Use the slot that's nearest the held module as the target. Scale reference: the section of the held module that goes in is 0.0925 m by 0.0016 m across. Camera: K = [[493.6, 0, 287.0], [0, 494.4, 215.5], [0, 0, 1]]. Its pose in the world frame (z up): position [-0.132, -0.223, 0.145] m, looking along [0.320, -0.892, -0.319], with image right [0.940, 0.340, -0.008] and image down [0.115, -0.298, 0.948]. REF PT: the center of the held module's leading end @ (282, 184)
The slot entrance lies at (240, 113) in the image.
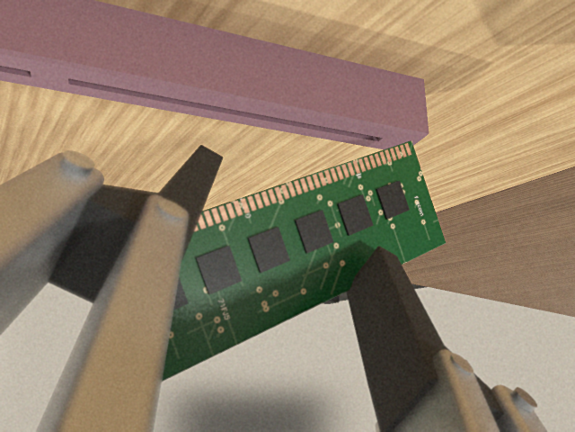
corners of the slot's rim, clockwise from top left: (73, 79), (379, 137), (375, 141), (73, 85)
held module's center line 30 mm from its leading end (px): (319, 291)
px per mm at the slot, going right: 3.4
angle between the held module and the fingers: 71 degrees
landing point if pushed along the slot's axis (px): (283, 98)
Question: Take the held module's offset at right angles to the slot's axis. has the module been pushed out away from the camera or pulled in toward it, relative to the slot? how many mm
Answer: pulled in toward the camera, 8.9 mm
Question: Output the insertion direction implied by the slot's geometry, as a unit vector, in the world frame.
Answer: [0.00, 0.00, -1.00]
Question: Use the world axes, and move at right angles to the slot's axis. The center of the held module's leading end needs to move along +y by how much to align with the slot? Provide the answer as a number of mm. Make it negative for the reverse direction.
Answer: -11.9
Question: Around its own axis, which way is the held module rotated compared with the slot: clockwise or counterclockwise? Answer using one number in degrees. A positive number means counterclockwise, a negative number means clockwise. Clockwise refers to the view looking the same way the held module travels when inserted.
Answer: -4
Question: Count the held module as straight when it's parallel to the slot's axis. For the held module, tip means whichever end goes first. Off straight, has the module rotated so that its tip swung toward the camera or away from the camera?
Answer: Toward the camera
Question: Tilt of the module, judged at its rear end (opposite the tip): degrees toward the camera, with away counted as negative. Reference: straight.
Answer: -20°
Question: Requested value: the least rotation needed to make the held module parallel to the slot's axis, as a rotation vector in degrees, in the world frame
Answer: [-12, -26, 0]
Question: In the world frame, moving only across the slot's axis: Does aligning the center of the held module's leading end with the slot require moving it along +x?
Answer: no
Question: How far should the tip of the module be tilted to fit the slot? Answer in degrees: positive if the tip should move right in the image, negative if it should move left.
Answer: +21°
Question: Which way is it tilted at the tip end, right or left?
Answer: left
